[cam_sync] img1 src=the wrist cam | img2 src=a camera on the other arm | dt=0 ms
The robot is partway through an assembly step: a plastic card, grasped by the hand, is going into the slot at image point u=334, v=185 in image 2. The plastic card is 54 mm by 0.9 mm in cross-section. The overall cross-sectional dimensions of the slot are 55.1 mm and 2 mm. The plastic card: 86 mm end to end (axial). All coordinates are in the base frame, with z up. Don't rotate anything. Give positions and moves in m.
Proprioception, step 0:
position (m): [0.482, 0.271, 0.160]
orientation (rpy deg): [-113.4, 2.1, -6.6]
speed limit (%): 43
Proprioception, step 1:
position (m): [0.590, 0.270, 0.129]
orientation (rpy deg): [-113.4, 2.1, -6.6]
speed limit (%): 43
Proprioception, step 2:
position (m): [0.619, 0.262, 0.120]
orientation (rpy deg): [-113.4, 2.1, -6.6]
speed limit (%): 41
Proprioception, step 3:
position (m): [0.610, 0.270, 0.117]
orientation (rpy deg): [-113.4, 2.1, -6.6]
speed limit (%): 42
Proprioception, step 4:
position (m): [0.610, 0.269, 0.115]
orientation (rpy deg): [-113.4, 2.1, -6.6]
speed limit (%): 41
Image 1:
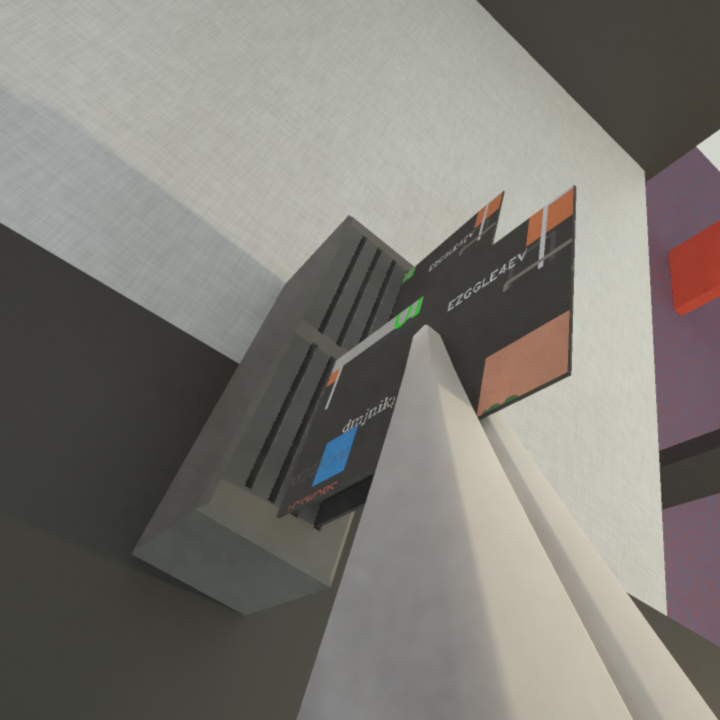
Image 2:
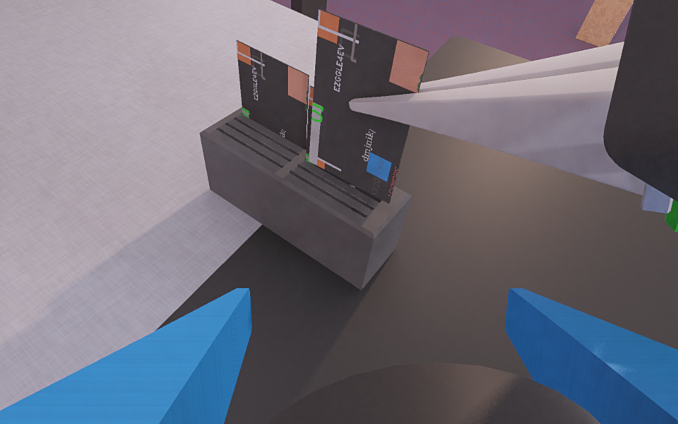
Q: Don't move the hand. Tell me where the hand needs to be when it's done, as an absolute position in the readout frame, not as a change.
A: [0.610, 0.269, 0.115]
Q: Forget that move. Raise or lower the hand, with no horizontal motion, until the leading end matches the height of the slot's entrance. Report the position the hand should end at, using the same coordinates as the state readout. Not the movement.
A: [0.610, 0.269, 0.104]
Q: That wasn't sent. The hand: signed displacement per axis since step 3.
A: [0.000, -0.001, -0.002]
